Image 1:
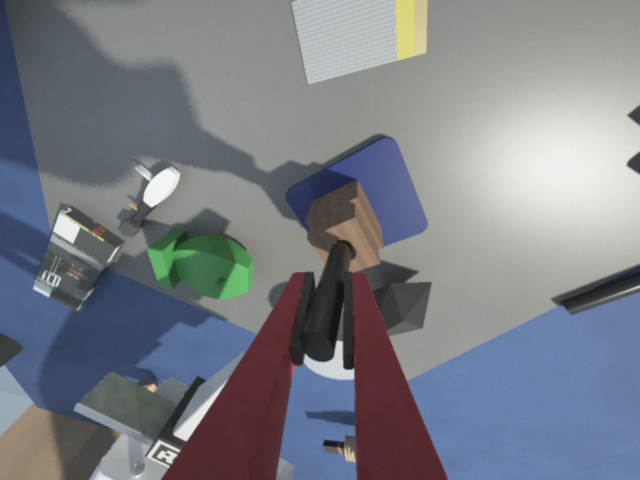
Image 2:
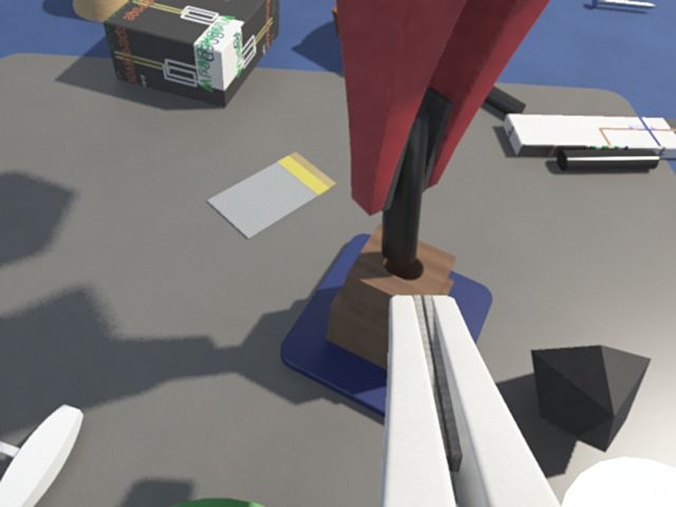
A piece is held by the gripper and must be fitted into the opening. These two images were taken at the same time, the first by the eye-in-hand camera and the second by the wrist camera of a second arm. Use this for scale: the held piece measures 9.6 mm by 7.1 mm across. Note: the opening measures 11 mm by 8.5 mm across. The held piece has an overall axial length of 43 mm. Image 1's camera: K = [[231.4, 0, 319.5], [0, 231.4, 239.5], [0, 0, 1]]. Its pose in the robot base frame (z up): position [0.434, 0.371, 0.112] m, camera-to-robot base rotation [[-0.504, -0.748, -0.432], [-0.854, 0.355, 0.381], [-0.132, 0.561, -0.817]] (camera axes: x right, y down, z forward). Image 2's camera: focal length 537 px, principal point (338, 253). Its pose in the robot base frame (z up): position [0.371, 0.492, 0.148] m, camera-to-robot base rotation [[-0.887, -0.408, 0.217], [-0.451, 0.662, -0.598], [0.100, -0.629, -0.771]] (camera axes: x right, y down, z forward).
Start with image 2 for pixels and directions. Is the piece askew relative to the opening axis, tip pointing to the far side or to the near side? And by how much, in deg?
near side, 2.0 degrees
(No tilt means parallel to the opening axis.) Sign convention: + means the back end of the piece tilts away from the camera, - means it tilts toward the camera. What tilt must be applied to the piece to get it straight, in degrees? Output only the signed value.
-2.0
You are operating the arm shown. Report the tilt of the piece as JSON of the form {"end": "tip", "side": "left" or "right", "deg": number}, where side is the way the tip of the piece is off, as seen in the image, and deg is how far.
{"end": "tip", "side": "right", "deg": 9.0}
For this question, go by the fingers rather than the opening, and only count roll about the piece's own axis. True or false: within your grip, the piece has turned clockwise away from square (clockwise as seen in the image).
False
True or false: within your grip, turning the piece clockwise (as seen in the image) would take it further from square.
False
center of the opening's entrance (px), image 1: (343, 251)
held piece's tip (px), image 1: (340, 252)
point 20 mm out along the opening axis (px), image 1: (340, 287)
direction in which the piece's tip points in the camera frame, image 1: [0.20, -0.43, 0.88]
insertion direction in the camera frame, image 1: [0.13, -0.56, 0.82]
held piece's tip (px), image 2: (398, 253)
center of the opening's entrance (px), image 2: (403, 265)
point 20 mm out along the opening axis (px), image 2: (419, 214)
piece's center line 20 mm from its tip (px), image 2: (402, 195)
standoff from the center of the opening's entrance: 3.8 mm
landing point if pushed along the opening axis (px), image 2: (396, 261)
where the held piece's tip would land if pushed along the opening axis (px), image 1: (341, 247)
